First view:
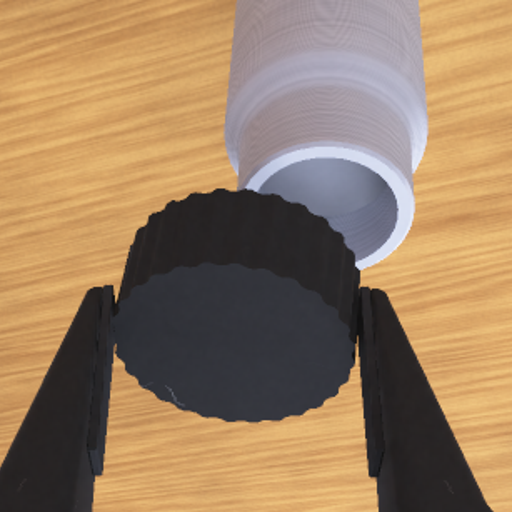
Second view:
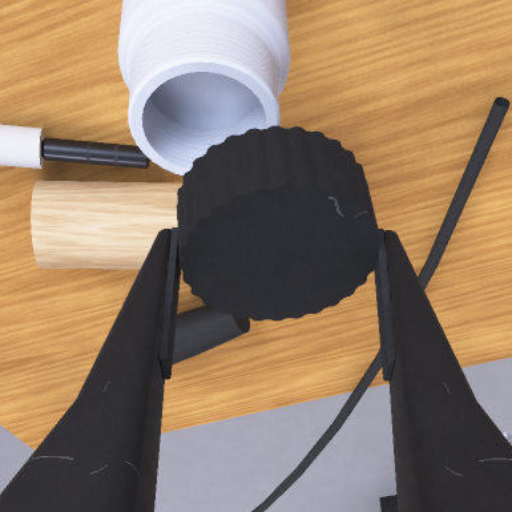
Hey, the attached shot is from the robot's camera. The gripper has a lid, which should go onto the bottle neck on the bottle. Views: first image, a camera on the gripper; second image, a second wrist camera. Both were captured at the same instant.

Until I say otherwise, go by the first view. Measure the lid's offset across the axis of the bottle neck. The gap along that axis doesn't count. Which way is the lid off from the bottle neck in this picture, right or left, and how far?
Left, 11.7 mm

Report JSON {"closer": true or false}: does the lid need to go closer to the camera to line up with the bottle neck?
{"closer": false}

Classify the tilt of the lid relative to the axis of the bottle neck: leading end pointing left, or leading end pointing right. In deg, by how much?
right, 3 degrees

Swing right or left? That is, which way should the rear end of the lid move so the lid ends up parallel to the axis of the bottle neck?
right
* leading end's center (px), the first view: [243, 278]
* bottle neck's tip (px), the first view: [324, 215]
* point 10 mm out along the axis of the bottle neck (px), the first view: [323, 262]
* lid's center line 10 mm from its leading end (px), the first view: [235, 331]
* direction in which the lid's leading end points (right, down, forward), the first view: [0.11, -0.82, 0.56]
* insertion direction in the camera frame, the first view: [0.05, -0.83, 0.56]
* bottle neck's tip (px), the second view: [204, 124]
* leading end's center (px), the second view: [272, 202]
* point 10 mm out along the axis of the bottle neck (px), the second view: [204, 162]
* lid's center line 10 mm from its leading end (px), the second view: [278, 244]
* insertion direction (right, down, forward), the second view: [-0.05, -0.83, 0.56]
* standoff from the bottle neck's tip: 17.1 mm
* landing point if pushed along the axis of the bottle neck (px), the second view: [268, 136]
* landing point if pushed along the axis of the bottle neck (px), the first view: [249, 197]
